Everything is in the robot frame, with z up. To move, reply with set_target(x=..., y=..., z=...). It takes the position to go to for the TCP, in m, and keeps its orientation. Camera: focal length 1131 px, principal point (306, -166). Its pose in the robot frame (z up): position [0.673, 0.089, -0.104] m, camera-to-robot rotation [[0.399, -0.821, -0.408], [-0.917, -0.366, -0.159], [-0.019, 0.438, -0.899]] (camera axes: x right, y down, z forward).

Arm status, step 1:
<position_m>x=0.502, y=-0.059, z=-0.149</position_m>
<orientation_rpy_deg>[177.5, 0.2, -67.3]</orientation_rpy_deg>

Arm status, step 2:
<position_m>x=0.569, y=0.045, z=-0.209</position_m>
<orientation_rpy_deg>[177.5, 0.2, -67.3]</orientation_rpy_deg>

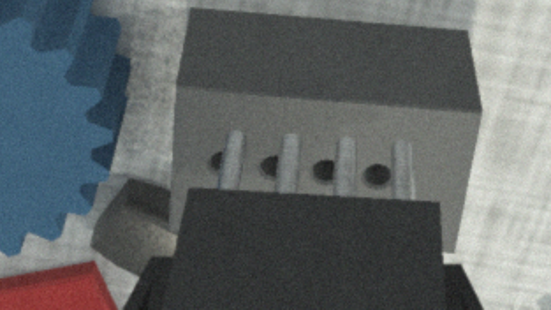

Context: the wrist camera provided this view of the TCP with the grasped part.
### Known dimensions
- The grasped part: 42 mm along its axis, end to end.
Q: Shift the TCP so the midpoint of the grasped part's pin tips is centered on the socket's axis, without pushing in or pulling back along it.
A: set_target(x=0.557, y=0.043, z=-0.209)
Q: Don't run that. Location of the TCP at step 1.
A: x=0.502, y=-0.059, z=-0.149
